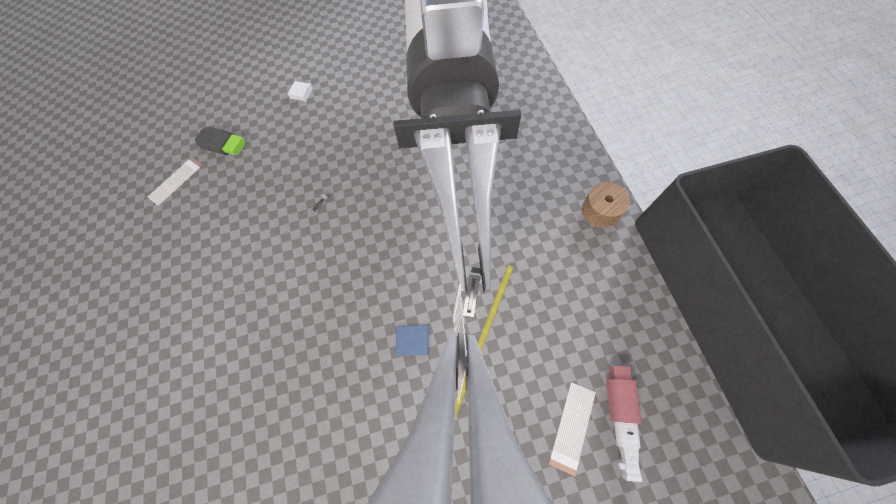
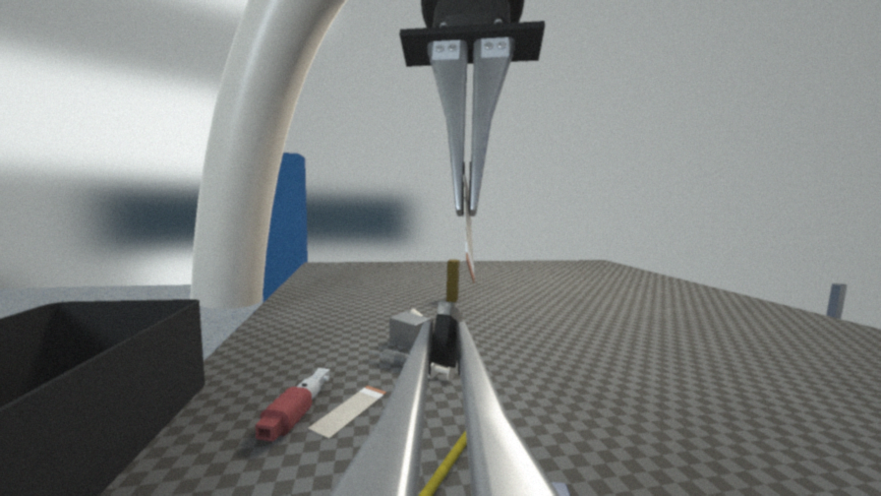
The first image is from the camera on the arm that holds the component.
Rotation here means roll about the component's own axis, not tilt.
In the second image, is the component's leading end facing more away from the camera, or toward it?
toward

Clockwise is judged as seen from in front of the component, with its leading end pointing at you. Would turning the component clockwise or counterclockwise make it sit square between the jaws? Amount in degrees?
clockwise, 9.0°

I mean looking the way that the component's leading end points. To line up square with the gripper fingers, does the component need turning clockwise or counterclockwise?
counterclockwise

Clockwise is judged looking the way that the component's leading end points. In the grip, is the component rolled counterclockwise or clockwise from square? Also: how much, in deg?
clockwise, 9.0°
